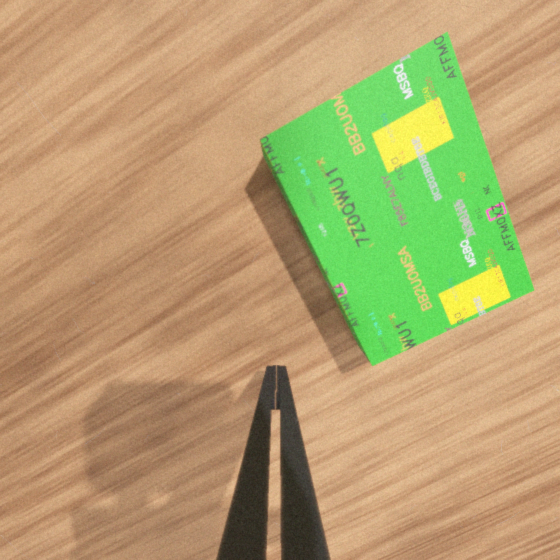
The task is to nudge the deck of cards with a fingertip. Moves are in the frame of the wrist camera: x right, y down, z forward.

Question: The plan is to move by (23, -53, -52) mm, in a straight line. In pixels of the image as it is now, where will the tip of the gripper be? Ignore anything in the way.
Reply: (374, 216)

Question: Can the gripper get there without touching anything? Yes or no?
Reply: Yes

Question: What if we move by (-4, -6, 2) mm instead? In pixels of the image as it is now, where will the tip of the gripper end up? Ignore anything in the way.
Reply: (266, 355)

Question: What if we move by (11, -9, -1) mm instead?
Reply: (300, 347)
